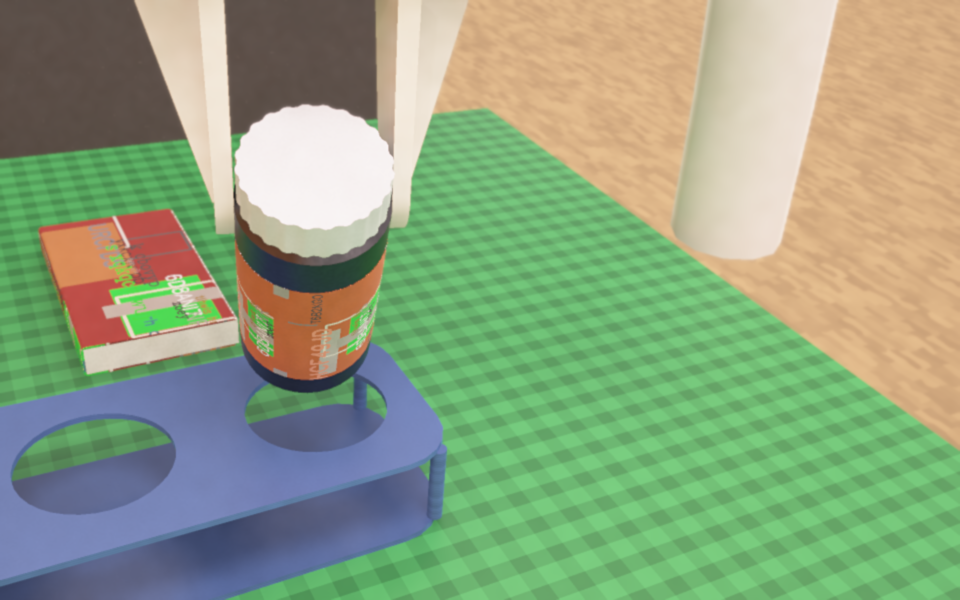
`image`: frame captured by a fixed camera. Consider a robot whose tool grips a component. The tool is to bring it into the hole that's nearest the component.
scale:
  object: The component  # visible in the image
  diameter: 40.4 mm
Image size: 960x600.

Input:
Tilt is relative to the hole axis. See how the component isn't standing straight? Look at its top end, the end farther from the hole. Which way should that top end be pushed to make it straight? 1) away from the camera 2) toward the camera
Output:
1
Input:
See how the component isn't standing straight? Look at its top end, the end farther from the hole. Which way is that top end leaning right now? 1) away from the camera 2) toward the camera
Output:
2
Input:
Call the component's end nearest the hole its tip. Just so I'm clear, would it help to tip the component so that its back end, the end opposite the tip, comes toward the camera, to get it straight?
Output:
No
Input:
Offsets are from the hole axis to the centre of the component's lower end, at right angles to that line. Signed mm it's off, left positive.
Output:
3 mm
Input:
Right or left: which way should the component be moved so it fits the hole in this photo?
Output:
right
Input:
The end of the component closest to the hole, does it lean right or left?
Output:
It leans left.
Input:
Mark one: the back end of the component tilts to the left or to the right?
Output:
right
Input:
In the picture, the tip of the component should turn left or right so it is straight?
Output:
right
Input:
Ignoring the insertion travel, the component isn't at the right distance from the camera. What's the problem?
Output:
It's too far from the camera.
